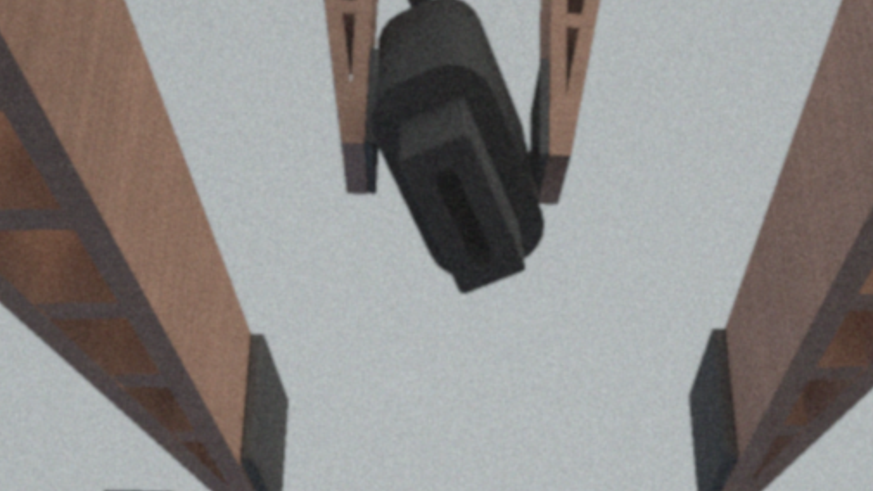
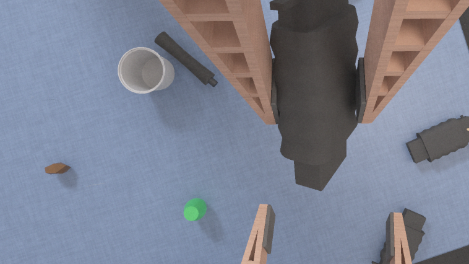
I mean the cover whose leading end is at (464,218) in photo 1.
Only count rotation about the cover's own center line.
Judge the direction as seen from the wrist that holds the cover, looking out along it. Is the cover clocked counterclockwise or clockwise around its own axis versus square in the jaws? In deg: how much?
26 degrees clockwise
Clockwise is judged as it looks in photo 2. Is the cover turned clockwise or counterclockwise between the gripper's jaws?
clockwise
